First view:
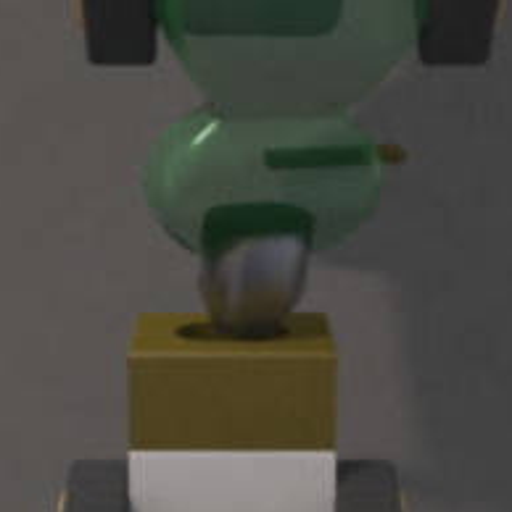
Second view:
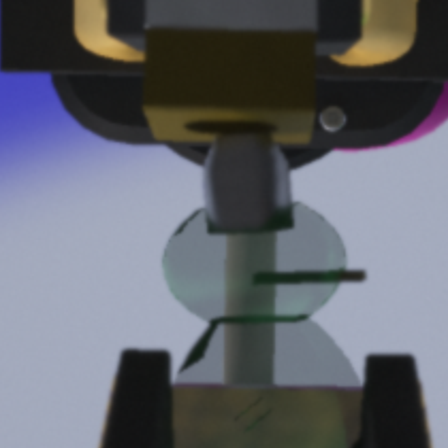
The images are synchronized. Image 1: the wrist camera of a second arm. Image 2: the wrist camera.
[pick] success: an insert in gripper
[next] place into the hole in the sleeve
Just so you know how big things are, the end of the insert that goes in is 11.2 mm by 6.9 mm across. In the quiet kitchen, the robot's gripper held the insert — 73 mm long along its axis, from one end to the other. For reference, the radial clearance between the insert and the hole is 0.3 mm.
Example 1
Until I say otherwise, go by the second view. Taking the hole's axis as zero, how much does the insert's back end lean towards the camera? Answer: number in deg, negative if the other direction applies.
-15

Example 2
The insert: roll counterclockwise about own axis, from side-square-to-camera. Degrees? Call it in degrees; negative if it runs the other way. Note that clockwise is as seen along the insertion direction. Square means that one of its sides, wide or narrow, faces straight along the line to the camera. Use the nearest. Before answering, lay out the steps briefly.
Across its tip, its midline runs from (216, 135) to (268, 132)
Square to the camera, that would run from (214, 136) to (269, 131)
So it's rolled about 21° counterclockwise
Answer: 21

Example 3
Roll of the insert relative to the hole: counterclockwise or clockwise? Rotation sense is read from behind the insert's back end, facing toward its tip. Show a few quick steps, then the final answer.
Across its tip, its midline runs from (216, 135) to (268, 132)
Matched to the hole, that would run from (214, 136) to (269, 131)
So it's rolled about 20° counterclockwise
Answer: counterclockwise

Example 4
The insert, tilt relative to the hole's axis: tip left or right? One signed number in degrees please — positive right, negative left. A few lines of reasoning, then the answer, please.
Tip at (242, 134)
30 mm back along its center line: (262, 369)
If it were straight, that would be at (236, 377)
The difference has a component of 27.0 px right
At about 8.13 px/mm, that's 27.0 / 8.13 = 3.3 mm
Its back end leans asin(3.3 / 30) = 6° that way, so its tip points left
Answer: -6

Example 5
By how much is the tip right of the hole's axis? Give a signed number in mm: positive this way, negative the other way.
1.4

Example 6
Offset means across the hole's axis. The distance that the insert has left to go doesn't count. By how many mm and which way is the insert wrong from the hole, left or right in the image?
1.4 mm right
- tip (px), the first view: (246, 324)
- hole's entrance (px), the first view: (232, 331)
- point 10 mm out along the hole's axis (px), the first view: (232, 235)
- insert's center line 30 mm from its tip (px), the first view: (281, 42)
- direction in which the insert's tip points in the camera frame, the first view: [-0.10, 0.85, 0.51]
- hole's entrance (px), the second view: (230, 127)
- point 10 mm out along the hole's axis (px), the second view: (228, 206)
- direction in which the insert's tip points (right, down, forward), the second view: [-0.08, -0.99, -0.11]
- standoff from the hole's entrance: 0.8 mm
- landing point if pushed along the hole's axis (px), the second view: (242, 128)
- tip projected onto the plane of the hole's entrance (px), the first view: (246, 331)

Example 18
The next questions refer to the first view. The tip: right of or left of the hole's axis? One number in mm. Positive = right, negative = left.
1.4
